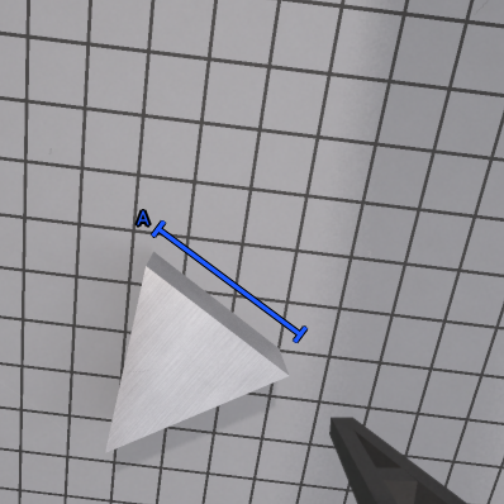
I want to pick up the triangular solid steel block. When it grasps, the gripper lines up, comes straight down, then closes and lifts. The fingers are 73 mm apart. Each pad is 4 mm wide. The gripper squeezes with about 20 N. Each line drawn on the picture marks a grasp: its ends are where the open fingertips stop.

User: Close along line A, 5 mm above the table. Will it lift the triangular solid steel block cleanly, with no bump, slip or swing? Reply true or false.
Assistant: false
